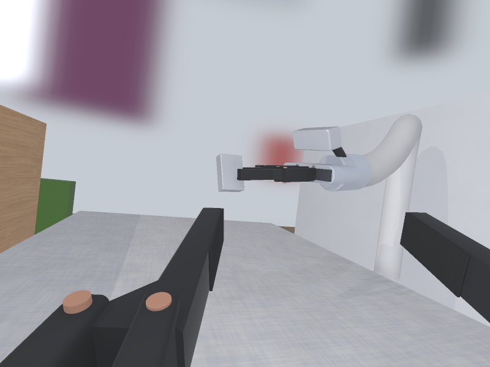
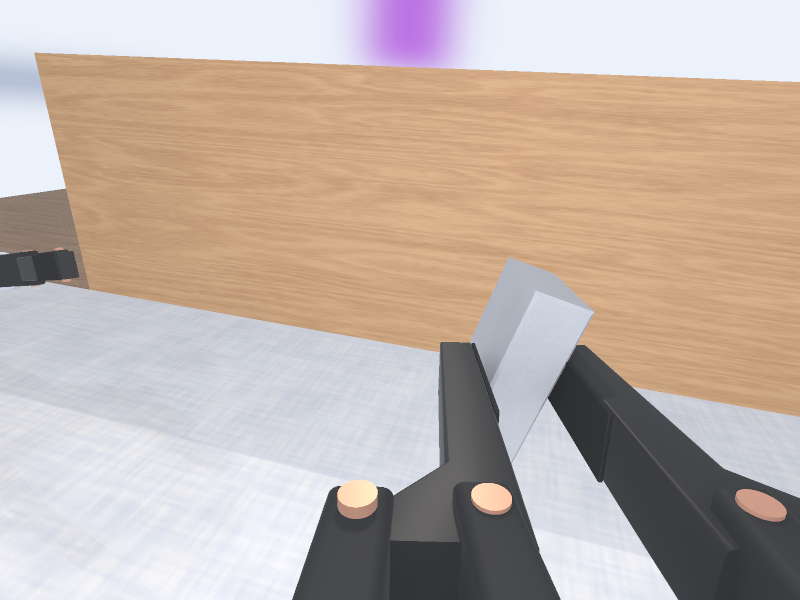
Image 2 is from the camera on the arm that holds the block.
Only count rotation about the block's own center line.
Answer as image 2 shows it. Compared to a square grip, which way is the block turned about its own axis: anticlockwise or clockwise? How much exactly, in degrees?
Clockwise, 19 deg

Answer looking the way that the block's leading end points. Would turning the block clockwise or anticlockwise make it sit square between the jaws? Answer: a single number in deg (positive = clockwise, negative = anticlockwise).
-19

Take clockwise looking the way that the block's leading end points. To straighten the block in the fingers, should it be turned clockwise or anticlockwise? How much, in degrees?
Anticlockwise, 19 deg

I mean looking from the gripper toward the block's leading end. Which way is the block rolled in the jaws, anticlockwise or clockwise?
Clockwise
